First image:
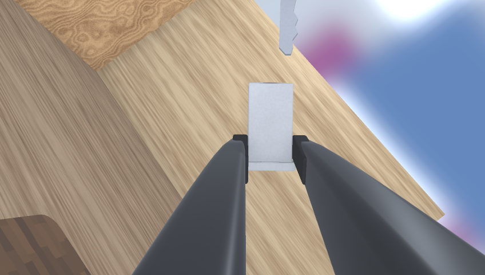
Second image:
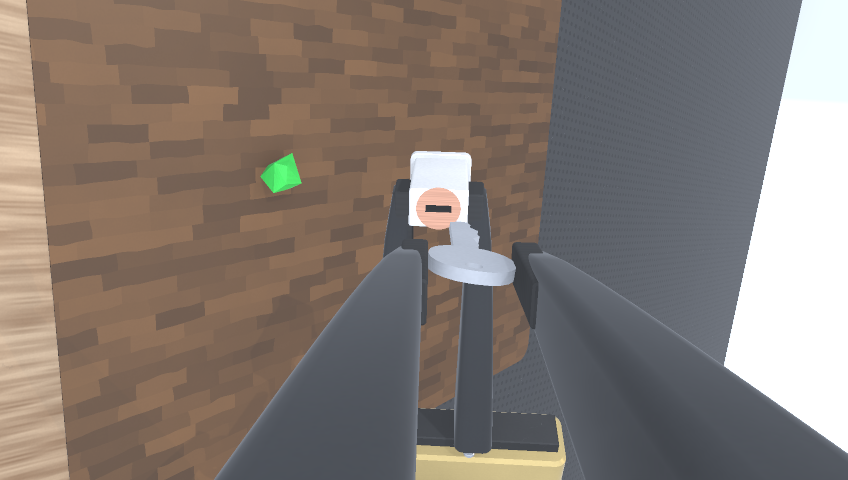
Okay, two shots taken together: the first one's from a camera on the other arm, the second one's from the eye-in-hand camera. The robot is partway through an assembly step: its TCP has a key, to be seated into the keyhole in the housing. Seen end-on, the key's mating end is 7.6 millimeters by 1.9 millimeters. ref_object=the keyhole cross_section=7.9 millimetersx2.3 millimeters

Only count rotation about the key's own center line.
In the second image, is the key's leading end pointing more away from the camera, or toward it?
Away
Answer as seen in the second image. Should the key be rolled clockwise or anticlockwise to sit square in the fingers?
Anticlockwise
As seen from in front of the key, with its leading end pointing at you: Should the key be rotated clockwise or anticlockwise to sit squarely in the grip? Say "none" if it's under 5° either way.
Clockwise
